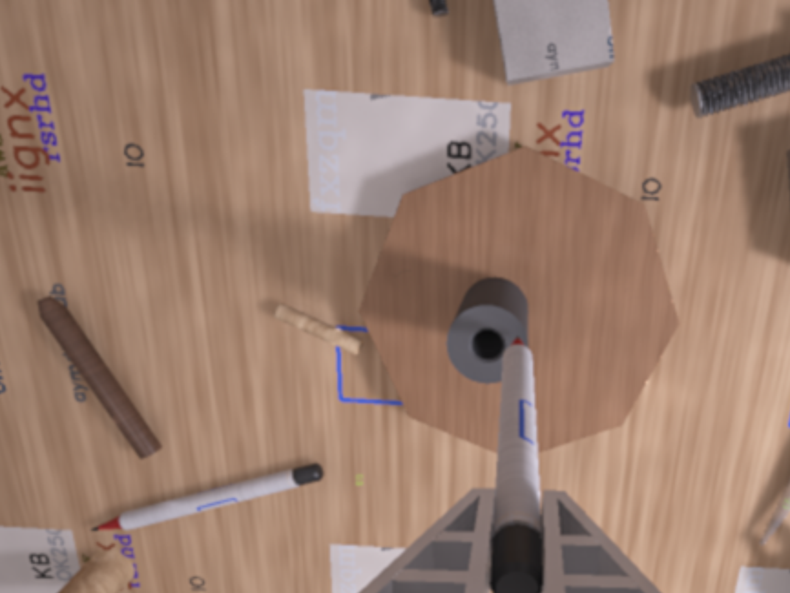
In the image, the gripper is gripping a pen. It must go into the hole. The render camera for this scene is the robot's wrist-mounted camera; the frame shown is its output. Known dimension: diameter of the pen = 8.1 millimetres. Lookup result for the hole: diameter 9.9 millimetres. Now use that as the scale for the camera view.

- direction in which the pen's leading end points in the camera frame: [-0.02, -0.40, 0.92]
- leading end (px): [517, 337]
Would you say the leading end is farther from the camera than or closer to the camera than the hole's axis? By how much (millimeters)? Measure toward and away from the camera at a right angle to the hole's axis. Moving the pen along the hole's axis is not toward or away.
closer, 5 mm
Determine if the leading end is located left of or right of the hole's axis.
right
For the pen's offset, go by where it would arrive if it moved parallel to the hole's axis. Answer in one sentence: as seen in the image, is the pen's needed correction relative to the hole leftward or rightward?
Its needed correction is leftward.
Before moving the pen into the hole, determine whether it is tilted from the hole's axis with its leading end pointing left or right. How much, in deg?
left, 1°
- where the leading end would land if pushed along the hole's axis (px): [517, 335]
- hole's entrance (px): [487, 345]
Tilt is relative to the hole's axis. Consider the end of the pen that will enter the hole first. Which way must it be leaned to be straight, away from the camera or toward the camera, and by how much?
Away from the camera, 3°
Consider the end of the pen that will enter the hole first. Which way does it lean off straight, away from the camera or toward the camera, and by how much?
Toward the camera, 3°
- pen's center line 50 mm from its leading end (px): [517, 409]
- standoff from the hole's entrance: 2 mm
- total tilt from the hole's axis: 3°
